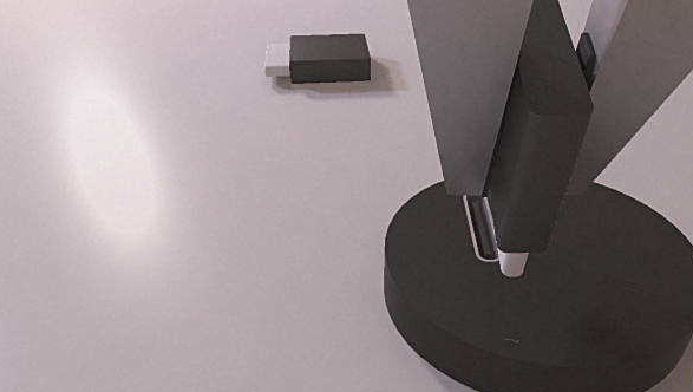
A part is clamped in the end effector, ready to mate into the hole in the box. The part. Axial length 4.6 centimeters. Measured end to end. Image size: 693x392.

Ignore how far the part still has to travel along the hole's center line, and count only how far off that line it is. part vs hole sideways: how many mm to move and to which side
5 mm, left
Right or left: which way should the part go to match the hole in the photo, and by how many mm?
Left, 5 mm
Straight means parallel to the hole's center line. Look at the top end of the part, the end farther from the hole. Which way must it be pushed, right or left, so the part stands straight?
Left
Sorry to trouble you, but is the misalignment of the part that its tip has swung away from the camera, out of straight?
Yes
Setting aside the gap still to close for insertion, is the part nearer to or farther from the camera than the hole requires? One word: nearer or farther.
nearer
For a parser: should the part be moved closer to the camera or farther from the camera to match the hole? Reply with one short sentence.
It should be moved farther from the camera.
